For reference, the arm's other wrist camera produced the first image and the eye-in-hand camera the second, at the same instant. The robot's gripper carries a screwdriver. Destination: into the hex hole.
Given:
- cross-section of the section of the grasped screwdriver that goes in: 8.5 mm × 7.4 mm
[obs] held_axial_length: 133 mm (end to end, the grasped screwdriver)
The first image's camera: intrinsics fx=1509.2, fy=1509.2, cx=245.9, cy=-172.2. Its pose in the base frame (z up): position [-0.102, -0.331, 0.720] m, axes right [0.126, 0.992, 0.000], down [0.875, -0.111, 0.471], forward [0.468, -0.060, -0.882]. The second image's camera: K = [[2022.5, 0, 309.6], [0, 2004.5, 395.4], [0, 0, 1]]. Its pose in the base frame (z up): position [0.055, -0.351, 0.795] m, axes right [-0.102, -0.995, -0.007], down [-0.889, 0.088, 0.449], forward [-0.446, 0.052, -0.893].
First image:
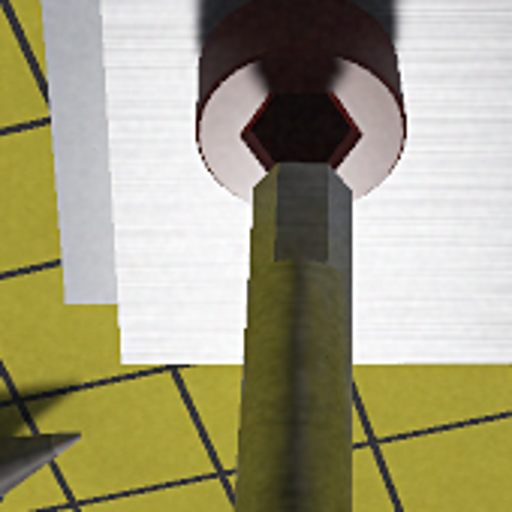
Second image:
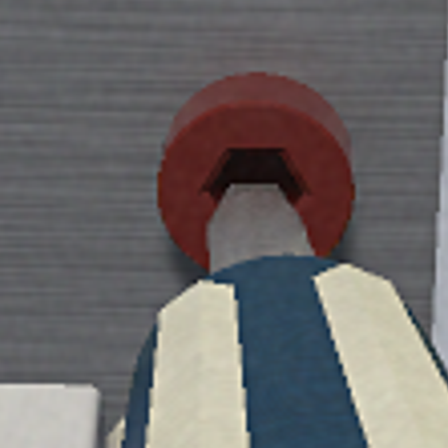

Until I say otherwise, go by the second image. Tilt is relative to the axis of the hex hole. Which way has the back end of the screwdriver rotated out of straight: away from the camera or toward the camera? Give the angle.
Toward the camera, 14°
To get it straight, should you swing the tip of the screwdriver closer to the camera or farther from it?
closer
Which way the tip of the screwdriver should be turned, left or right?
It should be turned to the right.
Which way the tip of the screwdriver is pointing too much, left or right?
It points too much to the left.
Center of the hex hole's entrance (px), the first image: (301, 135)
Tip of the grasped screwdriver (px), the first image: (302, 184)
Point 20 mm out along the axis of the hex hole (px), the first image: (309, 302)
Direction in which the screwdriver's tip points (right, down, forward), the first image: [0.05, -0.67, 0.74]
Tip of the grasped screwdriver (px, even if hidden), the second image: (253, 222)
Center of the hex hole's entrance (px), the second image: (255, 195)
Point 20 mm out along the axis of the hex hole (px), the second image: (248, 277)
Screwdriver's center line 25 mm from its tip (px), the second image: (261, 265)
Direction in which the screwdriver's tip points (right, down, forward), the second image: [-0.05, -0.23, 0.97]
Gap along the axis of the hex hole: 6.6 mm
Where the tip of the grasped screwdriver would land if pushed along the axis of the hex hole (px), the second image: (256, 196)
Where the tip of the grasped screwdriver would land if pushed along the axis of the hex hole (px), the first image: (300, 133)
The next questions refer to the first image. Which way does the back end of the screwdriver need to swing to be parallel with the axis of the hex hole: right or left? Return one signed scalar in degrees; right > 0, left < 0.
4
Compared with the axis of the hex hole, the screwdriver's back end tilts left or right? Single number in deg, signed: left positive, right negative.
4
